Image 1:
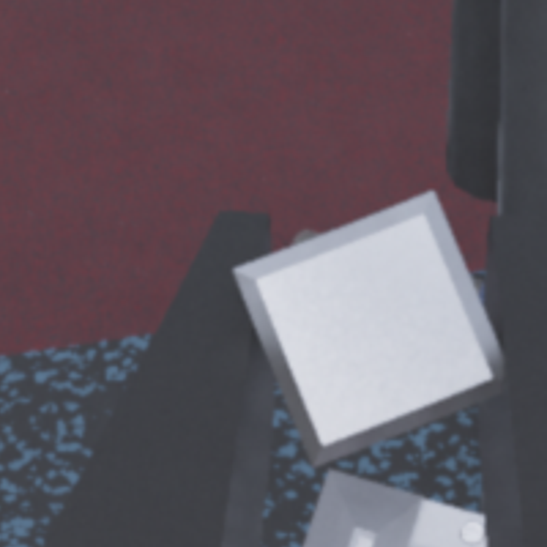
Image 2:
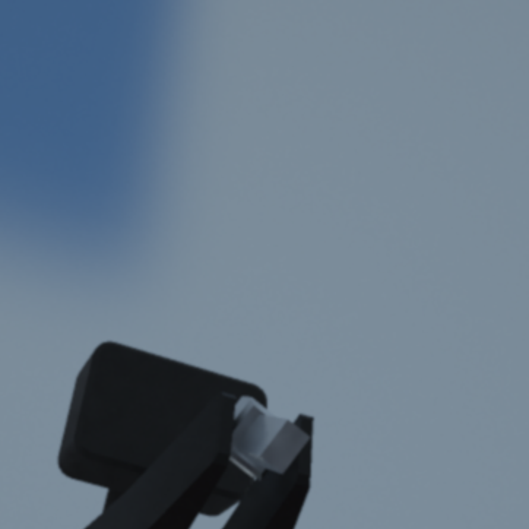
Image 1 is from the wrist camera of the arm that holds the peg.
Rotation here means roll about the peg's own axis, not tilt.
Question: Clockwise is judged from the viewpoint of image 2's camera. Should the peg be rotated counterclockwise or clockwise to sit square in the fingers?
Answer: counterclockwise
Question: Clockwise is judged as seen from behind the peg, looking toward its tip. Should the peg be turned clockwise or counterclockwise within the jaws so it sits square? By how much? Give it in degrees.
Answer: clockwise, 22.9 deg
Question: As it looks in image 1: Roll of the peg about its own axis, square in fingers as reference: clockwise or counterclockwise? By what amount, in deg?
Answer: counterclockwise, 22.9 deg
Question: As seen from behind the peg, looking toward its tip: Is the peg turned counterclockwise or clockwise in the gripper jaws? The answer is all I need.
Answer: counterclockwise
